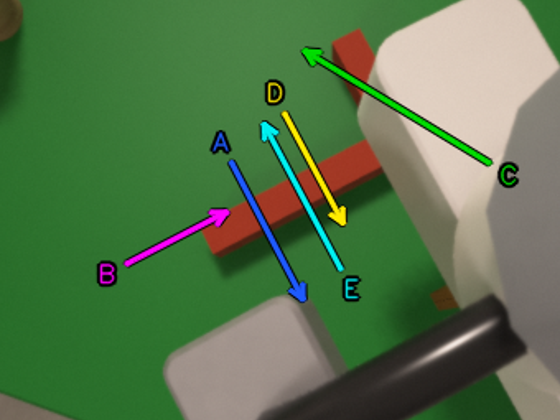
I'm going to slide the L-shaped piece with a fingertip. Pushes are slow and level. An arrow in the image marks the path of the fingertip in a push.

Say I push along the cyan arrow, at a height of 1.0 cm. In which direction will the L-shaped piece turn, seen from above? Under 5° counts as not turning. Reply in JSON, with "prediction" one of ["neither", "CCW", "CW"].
{"prediction": "CW"}

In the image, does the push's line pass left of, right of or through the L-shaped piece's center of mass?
Left of it

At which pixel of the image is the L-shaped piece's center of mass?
[329, 157]

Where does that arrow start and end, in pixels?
From [340, 268] to [264, 124]
